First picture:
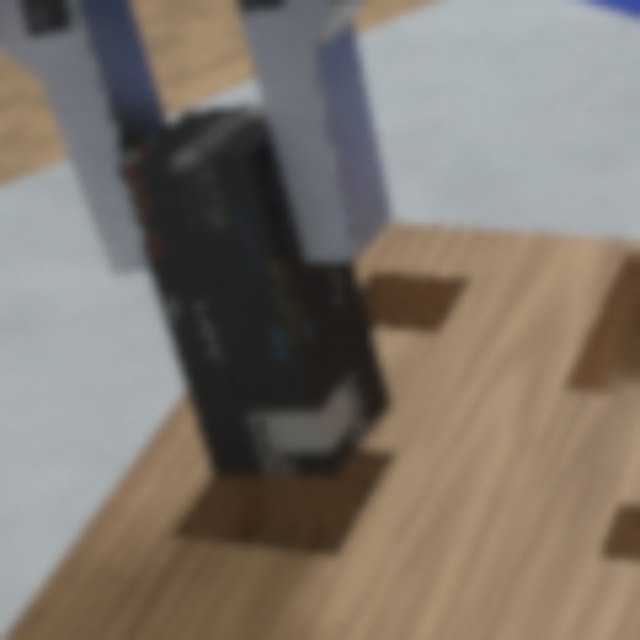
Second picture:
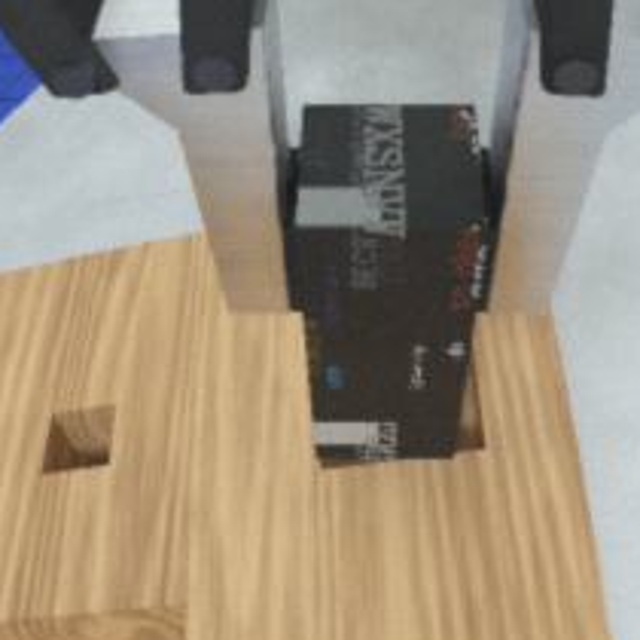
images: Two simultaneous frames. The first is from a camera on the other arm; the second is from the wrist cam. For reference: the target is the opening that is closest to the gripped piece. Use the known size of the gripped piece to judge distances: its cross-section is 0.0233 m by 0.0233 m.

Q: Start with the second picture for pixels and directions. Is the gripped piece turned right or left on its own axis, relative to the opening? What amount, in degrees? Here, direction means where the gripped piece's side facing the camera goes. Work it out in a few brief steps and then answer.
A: Across its tip, its midline runs from [317, 400] to [451, 400]
Matched to the opening, that would run from [317, 403] to [451, 398]
So it's rolled about 3° left
So: Left, 3 degrees
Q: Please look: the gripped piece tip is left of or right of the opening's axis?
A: Left
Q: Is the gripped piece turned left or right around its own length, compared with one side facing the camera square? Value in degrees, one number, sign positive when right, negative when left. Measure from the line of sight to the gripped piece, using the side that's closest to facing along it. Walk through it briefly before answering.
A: Across its tip, its midline runs from [317, 400] to [451, 400]
Square to the camera, that would run from [317, 399] to [451, 402]
So it's rolled about 2° right
So: 2
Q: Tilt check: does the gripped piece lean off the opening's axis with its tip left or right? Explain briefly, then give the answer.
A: Tip at [384, 400]
50 mm back along its center line: [389, 195]
If it were straight, that would be at [326, 181]
The difference has a component of 57.1 px right
At about 7.5 px/mm, that's 57.1 / 7.5 = 7.6 mm
Its tail end leans asin(7.6 / 50) = 9° that way, so its tip points left
So: Left
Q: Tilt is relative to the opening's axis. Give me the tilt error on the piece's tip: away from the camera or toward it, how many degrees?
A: Away from the camera, 6°
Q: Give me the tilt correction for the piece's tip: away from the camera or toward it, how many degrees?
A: Toward the camera, 6°
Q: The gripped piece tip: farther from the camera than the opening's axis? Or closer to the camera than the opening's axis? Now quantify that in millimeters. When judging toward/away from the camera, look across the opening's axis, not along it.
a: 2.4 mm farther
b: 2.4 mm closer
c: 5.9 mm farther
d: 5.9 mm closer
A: d
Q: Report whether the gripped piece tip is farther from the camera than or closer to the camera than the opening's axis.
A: Closer
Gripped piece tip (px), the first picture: [304, 442]
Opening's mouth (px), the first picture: [286, 493]
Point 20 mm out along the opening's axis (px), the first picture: [270, 393]
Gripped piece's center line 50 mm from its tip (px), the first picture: [226, 168]
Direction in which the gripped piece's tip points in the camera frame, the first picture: [0.21, 0.90, 0.38]
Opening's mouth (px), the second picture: [397, 392]
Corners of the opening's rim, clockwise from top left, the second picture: [318, 343], [469, 322], [486, 449], [319, 470]
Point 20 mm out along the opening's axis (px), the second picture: [380, 320]
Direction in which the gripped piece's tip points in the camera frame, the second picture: [0.00, 0.46, 0.89]
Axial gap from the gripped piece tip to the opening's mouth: 6.3 mm
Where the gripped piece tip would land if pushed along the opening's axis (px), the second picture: [390, 421]
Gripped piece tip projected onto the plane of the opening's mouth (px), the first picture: [309, 472]
